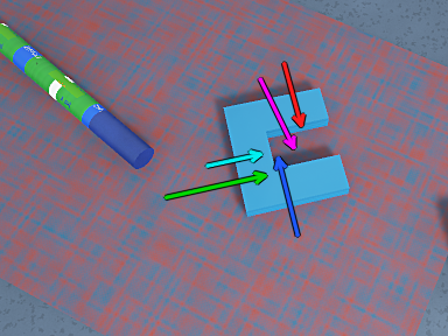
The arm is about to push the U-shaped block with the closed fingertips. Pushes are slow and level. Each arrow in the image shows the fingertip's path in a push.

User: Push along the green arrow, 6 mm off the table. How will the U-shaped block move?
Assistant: It slides, and turns counterclockwise by about 15° (seen from above).
